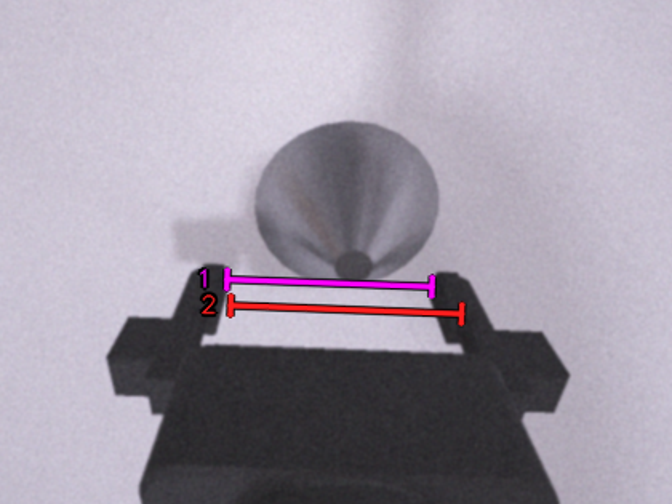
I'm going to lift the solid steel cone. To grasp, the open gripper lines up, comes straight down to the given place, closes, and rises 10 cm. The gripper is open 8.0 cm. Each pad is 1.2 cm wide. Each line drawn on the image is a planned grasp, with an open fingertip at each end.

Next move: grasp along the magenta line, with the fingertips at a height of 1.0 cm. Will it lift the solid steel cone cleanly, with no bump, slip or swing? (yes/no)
no
